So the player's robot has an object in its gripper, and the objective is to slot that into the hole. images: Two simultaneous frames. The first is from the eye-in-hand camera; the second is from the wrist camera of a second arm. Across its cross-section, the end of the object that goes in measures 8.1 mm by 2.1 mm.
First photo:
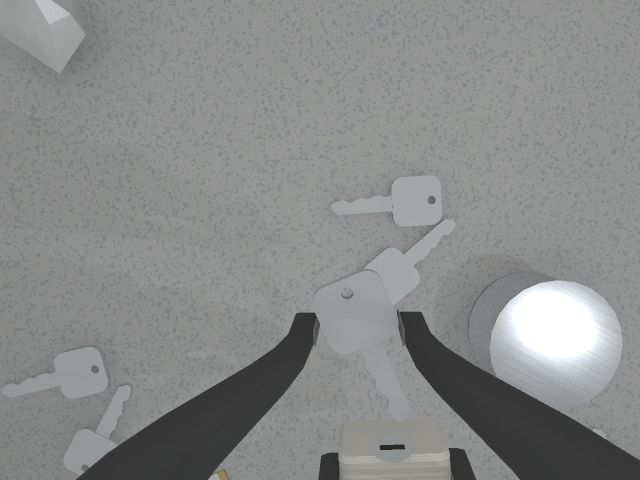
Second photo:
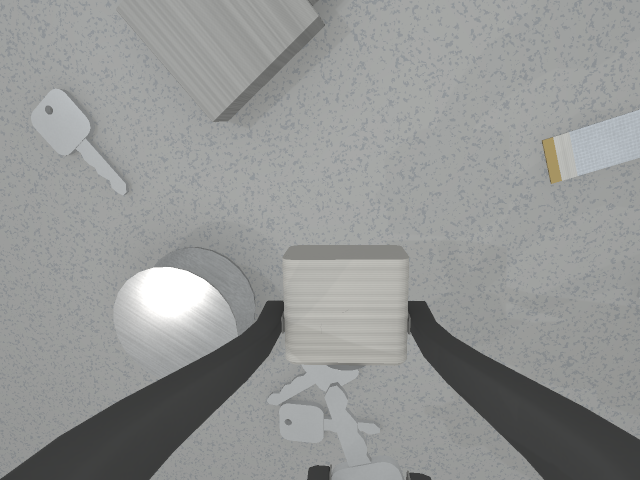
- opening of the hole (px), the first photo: [392, 447]
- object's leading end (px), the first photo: [401, 418]
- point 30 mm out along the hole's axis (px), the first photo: [385, 366]
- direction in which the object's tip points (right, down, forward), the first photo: [0.39, 0.91, 0.15]
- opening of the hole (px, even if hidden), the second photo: [345, 359]
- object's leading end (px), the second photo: [333, 384]
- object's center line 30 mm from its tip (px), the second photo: [361, 463]
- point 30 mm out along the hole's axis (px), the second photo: [346, 444]
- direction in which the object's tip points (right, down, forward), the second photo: [-0.31, -0.94, -0.16]
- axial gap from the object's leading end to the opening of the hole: 9.6 mm
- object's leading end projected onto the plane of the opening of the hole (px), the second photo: [333, 357]
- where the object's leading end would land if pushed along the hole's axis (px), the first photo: [403, 443]
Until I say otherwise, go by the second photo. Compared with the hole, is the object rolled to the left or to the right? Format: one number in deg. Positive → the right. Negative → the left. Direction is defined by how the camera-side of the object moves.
-5
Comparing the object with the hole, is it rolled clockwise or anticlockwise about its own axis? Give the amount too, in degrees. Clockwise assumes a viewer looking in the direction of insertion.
anticlockwise, 5°
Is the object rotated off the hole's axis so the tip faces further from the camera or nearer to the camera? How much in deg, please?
0°
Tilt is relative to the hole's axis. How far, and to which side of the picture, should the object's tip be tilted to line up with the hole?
17° to the right
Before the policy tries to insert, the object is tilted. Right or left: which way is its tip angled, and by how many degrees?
Left, 17 degrees
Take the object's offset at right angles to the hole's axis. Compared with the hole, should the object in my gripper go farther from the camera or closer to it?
It should go closer to the camera.
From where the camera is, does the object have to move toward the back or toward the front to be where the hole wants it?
front
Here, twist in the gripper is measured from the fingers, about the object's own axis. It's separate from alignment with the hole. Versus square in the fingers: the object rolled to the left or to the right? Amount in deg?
left, 5°
